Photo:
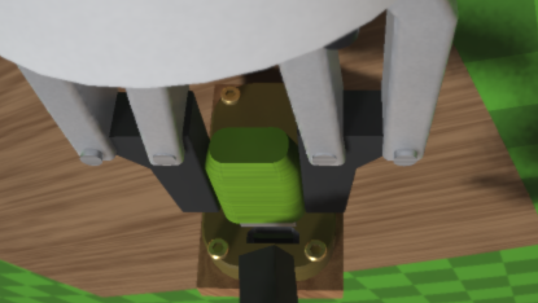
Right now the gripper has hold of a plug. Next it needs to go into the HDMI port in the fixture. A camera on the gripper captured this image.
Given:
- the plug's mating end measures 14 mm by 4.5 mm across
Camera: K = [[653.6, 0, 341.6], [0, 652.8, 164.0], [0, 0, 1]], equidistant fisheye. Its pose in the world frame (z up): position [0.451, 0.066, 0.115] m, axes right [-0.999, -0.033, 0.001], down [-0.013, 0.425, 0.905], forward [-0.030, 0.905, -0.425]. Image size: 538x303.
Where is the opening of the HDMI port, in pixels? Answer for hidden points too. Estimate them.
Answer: (273, 234)
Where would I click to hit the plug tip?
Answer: (268, 218)
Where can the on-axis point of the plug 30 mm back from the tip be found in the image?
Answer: (254, 165)
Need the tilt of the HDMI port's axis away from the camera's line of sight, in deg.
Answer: 19 degrees
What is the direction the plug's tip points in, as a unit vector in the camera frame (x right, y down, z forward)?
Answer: [0.00, 0.45, 0.89]
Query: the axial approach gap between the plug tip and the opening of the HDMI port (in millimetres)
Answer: 15 mm
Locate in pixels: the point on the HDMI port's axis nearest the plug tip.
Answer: (269, 216)
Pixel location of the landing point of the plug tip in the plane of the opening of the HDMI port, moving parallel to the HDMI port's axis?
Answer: (272, 237)
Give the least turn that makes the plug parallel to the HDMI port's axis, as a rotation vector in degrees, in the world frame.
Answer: [-2, 0, -2]
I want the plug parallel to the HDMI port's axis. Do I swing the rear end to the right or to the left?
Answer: Right
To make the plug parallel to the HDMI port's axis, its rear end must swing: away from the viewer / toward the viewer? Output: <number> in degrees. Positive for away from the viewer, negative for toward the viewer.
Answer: -2
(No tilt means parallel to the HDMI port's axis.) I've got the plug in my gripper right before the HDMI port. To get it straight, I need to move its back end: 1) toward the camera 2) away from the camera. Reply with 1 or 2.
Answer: 1
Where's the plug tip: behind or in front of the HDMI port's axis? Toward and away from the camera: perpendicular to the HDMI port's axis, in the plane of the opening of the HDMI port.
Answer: In front
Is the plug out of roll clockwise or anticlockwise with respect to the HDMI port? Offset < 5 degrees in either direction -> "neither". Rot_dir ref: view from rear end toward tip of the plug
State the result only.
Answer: neither
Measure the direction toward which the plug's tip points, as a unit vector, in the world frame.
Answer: [-0.04, 1.00, 0.03]
